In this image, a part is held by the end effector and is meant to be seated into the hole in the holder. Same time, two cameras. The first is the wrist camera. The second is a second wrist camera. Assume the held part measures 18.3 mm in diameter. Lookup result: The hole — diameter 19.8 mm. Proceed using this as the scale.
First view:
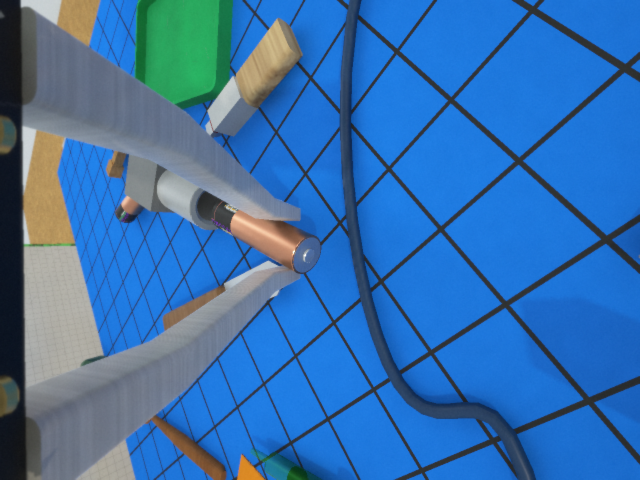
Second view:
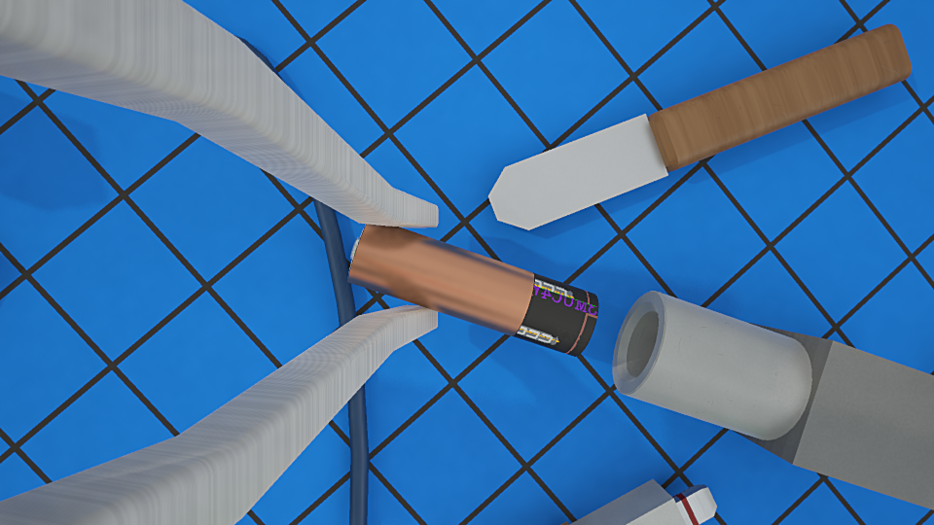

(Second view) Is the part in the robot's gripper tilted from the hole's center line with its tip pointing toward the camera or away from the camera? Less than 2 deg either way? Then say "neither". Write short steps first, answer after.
If it were straight, the part would be seen about 72° from end-on
It's seen about 72° from end-on
Its tail end leans 72 - 72 = 0°
Answer: neither

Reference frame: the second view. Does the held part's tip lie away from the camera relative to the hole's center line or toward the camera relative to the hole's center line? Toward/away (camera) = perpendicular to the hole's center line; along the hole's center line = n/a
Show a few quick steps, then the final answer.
The second view: tip at (584, 325), hole at (636, 341)
The first view: tip at (225, 213), hole at (214, 205)
Let g be the gap along the axis, d the offset away from the second view's camera, and s the offset downward in the second view
s ≈ 0.3 mm
In the second view it looks 14.3 mm out along the axis: 0.92 g + 0.39 d = 14.3
In the first view it looks 7.2 mm out along the axis: 0.56 g + 0.77 d - 0.3 s = 7.2
Solving: g = 16.7 mm, d = -2.7 mm
Answer: toward

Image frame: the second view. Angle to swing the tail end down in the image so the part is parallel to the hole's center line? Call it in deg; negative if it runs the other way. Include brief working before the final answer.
Tip at (584, 325)
50 mm back along its center line: (412, 267)
If it were straight, that would be at (412, 267)
The difference has a component of 0.0 px up in the image
At about 3.74 px/mm, that's 0.0 / 3.74 = 0.0 mm
Its tail end leans asin(0.0 / 50) = 0° that way
Answer: 0
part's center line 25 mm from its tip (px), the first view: (252, 227)
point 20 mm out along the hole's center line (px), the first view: (233, 215)
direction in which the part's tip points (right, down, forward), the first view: [-0.72, -0.33, 0.61]
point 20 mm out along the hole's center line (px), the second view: (571, 319)
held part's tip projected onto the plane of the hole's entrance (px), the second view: (640, 343)
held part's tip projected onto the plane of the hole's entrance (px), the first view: (210, 205)

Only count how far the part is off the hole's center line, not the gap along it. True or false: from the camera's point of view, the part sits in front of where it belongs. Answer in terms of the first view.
True

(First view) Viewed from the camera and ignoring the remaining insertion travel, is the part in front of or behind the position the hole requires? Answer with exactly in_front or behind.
in_front
